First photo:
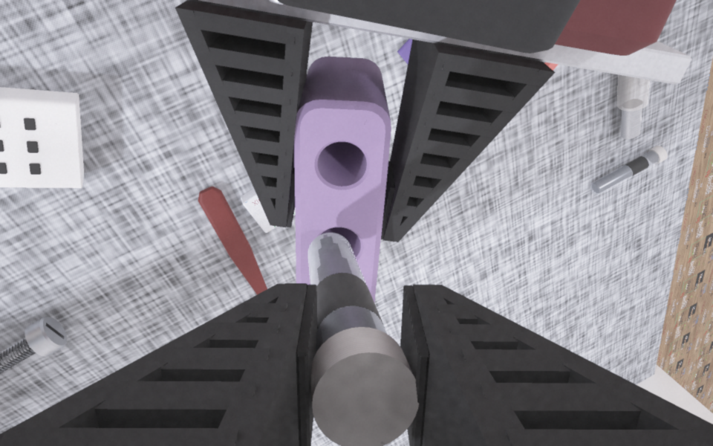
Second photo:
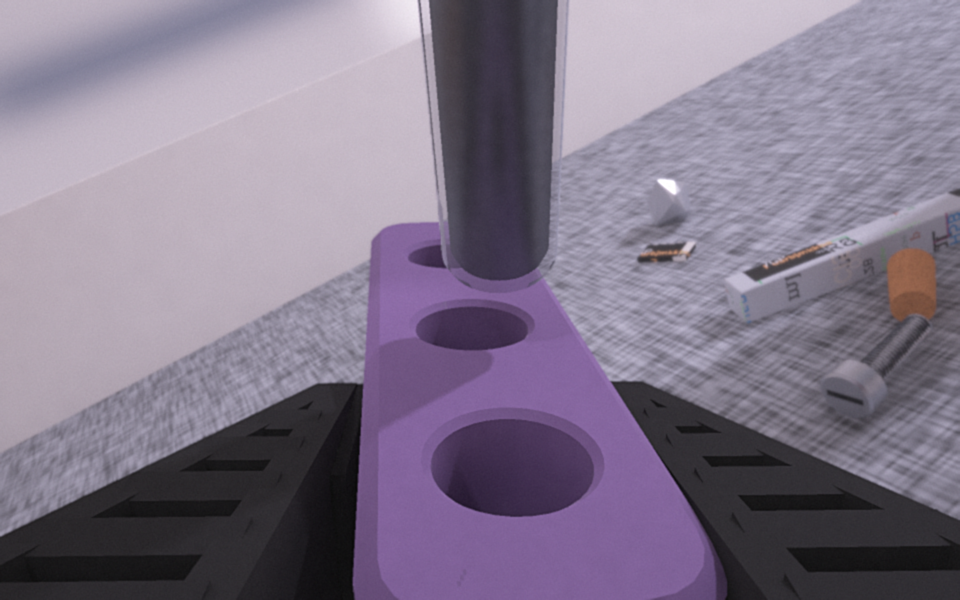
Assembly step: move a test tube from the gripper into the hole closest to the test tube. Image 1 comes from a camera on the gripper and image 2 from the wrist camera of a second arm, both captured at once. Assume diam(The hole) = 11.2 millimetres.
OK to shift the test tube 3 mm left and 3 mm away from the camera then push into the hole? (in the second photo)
No. Swing the test tube's rear end 3° right and 20° away from the camera, pivoting on its tip. Then make that move, and guide it straight in.
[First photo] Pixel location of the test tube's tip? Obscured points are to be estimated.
(329, 253)
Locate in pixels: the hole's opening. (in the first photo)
(338, 247)
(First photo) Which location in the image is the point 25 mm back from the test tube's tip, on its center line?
(339, 291)
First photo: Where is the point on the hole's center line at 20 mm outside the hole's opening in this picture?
(336, 300)
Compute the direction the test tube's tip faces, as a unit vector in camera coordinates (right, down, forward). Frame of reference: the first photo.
[-0.12, -0.22, 0.97]
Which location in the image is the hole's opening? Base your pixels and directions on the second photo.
(472, 322)
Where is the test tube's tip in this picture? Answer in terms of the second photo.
(499, 259)
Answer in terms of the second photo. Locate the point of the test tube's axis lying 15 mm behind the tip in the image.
(495, 102)
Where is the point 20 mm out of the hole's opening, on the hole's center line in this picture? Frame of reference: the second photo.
(473, 113)
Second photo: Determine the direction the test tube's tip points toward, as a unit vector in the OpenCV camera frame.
[0.04, 0.74, 0.67]
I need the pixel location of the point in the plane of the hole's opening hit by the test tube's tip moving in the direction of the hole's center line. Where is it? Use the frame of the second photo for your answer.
(498, 337)
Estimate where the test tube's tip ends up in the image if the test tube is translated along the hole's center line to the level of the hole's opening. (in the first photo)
(330, 234)
